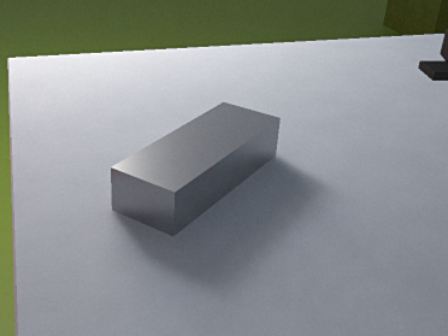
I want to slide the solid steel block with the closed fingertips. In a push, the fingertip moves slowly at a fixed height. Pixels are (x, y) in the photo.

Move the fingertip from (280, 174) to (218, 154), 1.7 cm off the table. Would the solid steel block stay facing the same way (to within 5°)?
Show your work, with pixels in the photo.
In the photo, it goes mostly left.
The center of mass is at (201, 160).
The push's line passes above the center of mass.
Pushing left, above the center of mass, turns it counterclockwise.
Answer: No
